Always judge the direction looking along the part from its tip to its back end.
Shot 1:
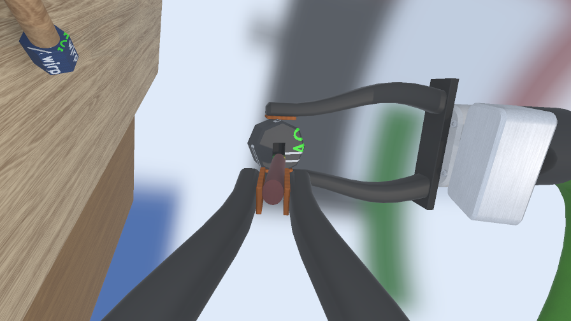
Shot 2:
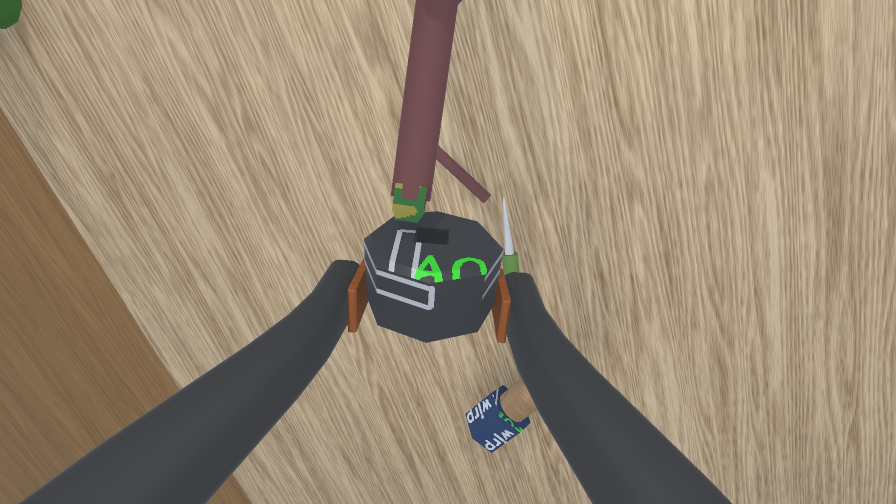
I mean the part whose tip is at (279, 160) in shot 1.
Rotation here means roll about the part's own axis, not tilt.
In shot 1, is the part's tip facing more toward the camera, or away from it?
away
